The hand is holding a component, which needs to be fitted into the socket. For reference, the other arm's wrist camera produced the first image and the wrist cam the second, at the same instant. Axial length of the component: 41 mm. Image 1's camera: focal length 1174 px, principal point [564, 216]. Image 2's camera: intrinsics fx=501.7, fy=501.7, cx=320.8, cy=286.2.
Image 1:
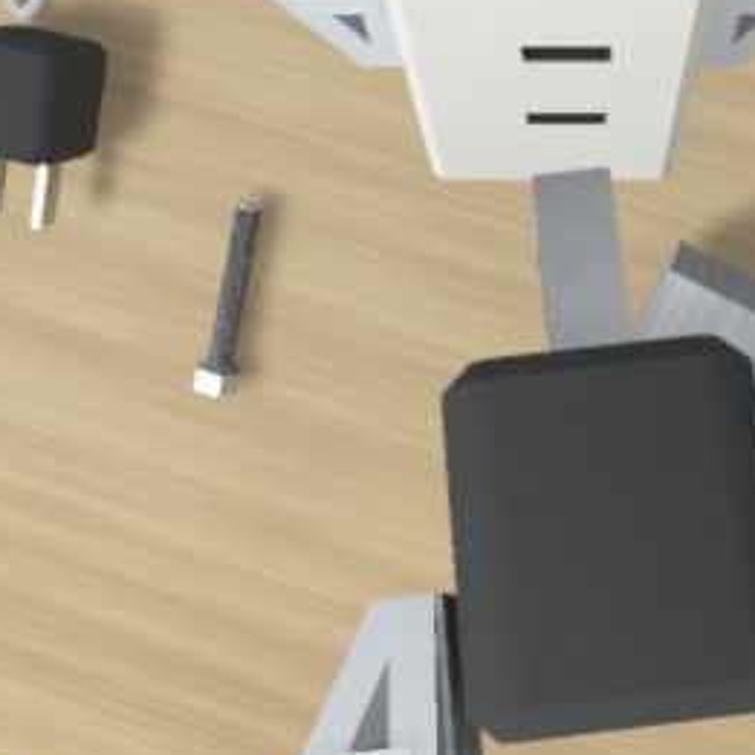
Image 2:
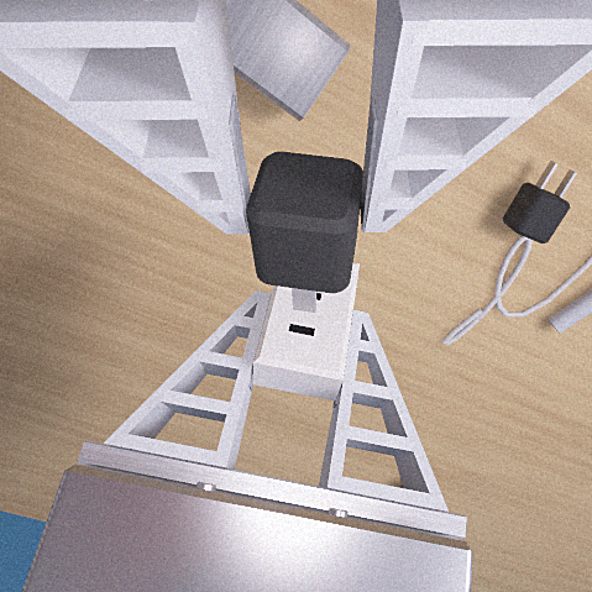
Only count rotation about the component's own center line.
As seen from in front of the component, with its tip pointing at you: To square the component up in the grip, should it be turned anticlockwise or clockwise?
clockwise
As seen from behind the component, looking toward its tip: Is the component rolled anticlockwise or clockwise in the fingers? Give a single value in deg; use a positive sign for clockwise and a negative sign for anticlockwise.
10
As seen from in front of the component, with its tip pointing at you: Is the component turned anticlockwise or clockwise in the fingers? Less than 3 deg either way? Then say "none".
anticlockwise
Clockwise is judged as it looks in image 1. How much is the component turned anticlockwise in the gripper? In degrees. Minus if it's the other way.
-10
